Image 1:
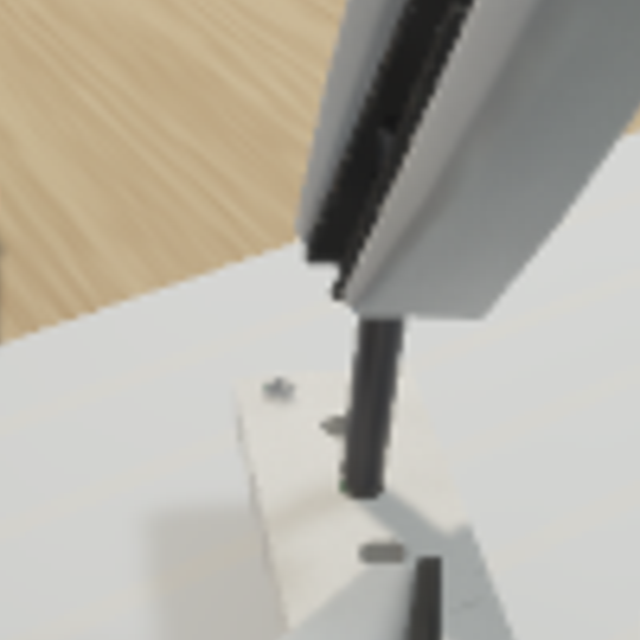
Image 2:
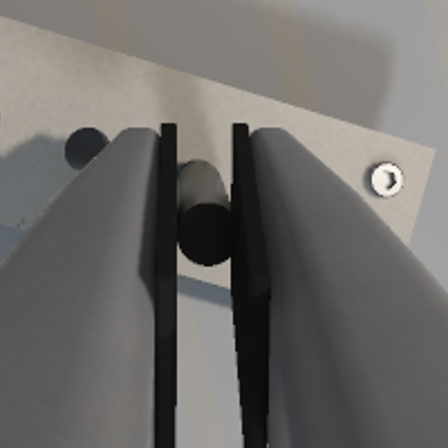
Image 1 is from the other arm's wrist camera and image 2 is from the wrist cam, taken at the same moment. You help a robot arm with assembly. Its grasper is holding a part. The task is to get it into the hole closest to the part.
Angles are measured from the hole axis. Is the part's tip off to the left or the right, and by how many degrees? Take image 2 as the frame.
The right, 10°
